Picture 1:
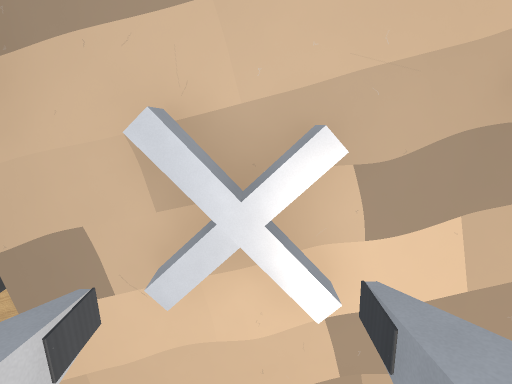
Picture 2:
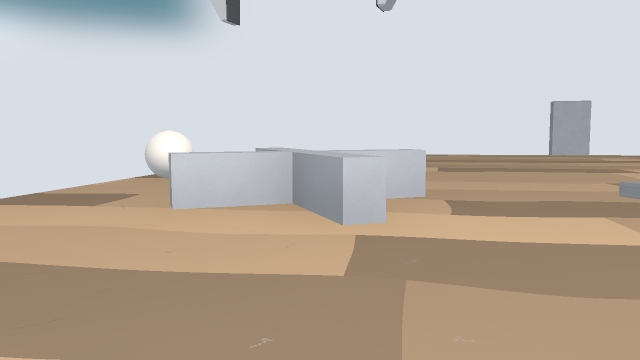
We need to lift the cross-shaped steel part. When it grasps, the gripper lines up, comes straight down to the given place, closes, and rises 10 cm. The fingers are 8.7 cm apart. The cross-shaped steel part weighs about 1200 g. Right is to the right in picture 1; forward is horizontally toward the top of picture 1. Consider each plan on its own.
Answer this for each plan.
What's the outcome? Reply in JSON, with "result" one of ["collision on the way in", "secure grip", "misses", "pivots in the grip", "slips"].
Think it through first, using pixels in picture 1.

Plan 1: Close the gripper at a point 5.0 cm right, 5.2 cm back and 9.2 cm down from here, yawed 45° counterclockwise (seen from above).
Open fingertips: (271, 328) and (363, 245)
Their height above the table: 1.0 cm
Way in: clear.
The fingers overlap it by 1.8 cm from their tips.
Width at the pads: 2.0 cm
Once gripped, the pads press on it head-on.
Weight: about 1200 g
Center of mass: (241, 217), 7.3 cm horizontally from the middle of where it's gripped
That's more twist than the pads can resist.
Answer: {"result": "pivots in the grip"}

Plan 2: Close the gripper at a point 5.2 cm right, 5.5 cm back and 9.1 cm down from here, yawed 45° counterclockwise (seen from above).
Open fingertips: (273, 333) and (366, 250)
Their height above the table: 1.1 cm
Way in: clear.
The fingers overlap it by 1.7 cm from their tips.
Width at the pads: 1.9 cm
Once gripped, the pads press on it head-on.
Weight: about 1200 g
Center of mass: (241, 217), 7.8 cm horizontally from the middle of where it's gripped
That's more twist than the pads can resist.
Answer: {"result": "pivots in the grip"}
